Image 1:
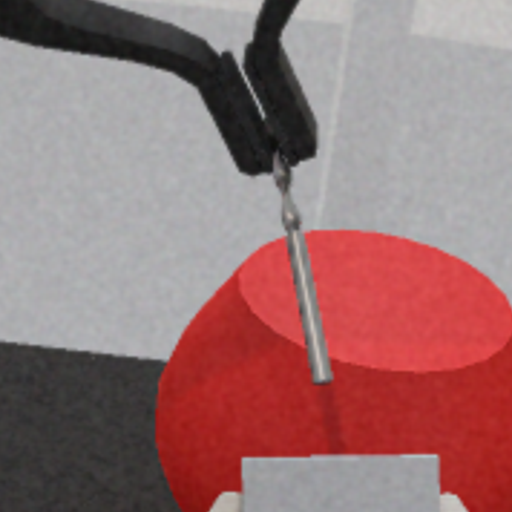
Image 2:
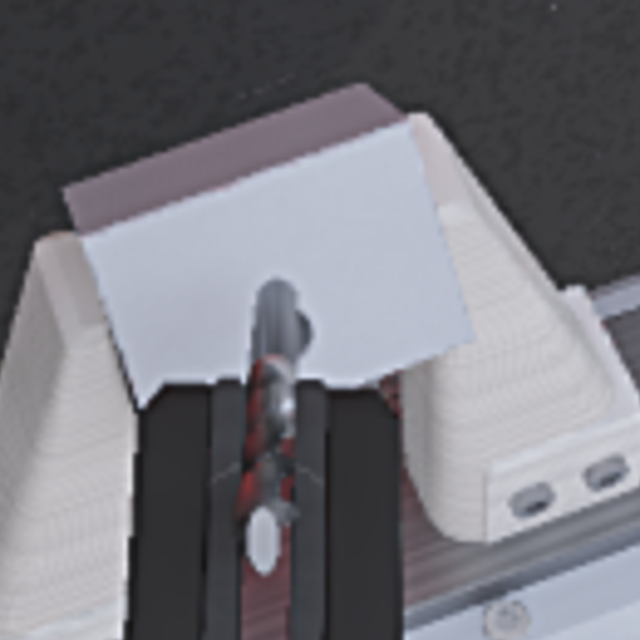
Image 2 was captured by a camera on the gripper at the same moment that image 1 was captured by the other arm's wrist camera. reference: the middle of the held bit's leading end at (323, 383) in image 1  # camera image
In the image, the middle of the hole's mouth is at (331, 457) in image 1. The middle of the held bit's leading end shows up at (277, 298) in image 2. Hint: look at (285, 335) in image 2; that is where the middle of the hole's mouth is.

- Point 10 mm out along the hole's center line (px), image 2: (312, 377)
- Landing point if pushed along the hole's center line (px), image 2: (250, 258)
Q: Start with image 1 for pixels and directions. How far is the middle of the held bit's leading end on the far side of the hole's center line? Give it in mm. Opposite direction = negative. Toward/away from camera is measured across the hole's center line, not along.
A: 7
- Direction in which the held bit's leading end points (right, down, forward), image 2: [0.00, -0.10, 0.99]
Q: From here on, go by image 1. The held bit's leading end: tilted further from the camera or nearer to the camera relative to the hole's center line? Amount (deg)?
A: Nearer, 8°
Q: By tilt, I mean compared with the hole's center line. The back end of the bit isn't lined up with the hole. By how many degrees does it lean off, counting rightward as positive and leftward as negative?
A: -10°
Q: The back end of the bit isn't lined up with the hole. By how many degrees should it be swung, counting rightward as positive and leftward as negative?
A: +10°
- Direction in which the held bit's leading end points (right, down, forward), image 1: [0.17, 0.96, -0.24]
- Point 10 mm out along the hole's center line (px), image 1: (330, 384)
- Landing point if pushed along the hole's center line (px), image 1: (324, 458)
